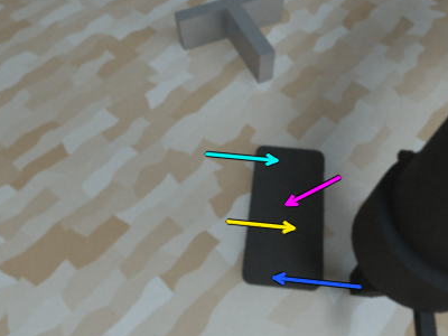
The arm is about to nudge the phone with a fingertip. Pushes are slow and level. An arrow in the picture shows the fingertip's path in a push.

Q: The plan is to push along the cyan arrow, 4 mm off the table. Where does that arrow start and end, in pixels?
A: From [206, 153] to [276, 160]

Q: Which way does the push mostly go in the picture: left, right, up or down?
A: right

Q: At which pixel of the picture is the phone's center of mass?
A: [285, 212]

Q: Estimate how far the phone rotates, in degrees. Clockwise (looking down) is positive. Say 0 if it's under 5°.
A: 17
